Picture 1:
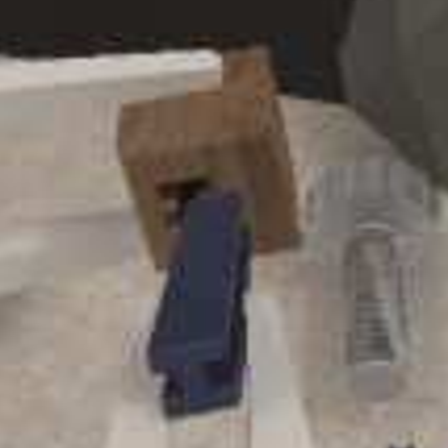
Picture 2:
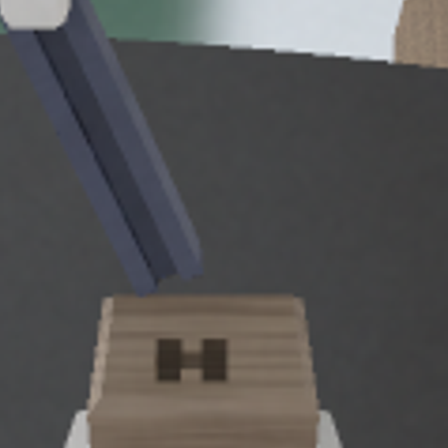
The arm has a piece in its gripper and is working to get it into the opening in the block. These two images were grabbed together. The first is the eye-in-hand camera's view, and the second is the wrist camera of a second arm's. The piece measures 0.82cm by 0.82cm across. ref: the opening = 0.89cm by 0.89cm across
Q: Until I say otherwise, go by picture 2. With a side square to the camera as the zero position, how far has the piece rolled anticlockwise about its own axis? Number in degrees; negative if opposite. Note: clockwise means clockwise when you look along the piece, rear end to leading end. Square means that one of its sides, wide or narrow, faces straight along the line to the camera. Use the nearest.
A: -11

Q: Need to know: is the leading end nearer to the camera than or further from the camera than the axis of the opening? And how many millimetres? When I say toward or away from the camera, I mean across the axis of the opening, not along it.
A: further, 5.8 mm

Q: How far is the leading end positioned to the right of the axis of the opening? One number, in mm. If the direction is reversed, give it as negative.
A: -2.4

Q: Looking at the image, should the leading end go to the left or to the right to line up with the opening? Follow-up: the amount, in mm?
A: right, 2.4 mm

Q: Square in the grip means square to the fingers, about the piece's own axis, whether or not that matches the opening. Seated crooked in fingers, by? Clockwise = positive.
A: -14°
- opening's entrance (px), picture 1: [188, 202]
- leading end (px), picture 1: [220, 219]
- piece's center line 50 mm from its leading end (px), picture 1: [199, 347]
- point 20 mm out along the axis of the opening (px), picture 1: [187, 283]
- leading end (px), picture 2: [170, 270]
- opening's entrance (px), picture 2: [191, 360]
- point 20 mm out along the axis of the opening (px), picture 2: [190, 214]
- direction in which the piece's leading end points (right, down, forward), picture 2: [0.36, 0.74, 0.57]
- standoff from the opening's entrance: 9.2 mm
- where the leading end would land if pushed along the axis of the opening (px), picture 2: [171, 333]
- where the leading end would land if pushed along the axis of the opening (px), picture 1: [220, 183]

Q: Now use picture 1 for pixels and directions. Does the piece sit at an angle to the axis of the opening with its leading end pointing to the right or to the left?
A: right
